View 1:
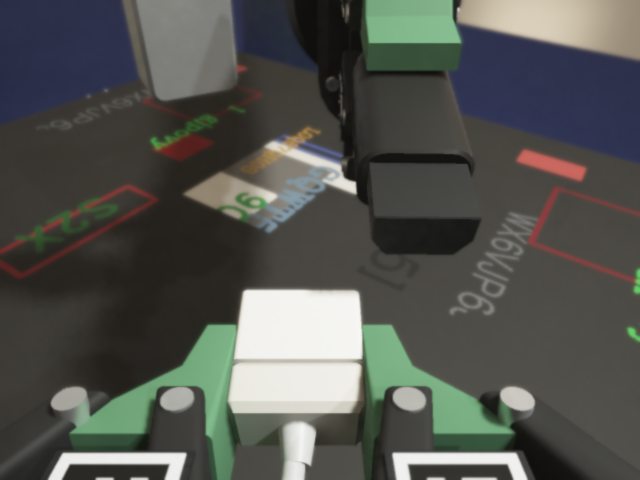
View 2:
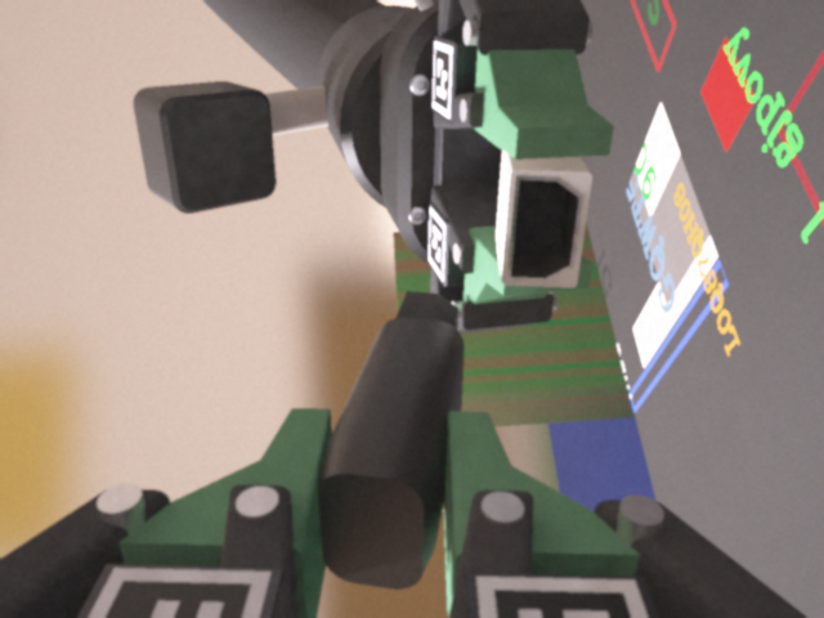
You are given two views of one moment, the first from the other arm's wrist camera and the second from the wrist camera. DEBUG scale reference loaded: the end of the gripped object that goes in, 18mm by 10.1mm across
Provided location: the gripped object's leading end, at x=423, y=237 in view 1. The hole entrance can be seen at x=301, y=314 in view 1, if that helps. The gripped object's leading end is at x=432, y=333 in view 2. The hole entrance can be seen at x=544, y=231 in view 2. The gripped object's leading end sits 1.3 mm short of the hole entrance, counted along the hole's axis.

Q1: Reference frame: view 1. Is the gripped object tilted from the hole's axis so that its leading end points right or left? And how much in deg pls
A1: left, 1°

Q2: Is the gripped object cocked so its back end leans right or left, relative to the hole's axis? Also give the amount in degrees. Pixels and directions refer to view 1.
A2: right, 1°

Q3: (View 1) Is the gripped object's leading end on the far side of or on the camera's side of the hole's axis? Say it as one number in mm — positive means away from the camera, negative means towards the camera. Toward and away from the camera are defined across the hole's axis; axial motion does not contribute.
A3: -17

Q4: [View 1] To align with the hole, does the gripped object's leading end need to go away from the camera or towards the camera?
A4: away

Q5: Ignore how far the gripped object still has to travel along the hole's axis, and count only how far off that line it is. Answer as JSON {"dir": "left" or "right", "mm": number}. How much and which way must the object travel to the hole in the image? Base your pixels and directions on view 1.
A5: {"dir": "left", "mm": 24}

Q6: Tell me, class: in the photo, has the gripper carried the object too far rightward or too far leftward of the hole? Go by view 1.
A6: It has carried it too far rightward.

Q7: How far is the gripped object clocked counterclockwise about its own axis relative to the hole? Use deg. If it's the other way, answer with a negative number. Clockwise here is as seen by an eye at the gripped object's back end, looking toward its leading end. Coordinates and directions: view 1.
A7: 1

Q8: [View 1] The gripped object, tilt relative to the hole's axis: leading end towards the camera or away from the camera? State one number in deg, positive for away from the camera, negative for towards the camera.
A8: 6

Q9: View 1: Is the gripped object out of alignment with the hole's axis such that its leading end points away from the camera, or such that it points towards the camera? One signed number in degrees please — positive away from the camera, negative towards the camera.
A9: 6
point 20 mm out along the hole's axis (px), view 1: x=303, y=244
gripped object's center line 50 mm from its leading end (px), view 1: x=396, y=78
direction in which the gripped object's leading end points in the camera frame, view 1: [-0.01, 0.76, -0.65]
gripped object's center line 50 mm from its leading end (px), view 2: x=375, y=520
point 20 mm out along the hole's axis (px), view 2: x=558, y=276
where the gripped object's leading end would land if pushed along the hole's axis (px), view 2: x=432, y=330
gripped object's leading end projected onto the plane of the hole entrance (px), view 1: x=424, y=242

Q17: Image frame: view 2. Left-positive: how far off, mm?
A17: 22 mm

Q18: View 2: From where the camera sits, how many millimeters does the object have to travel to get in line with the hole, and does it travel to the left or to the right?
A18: 22 mm, to the right
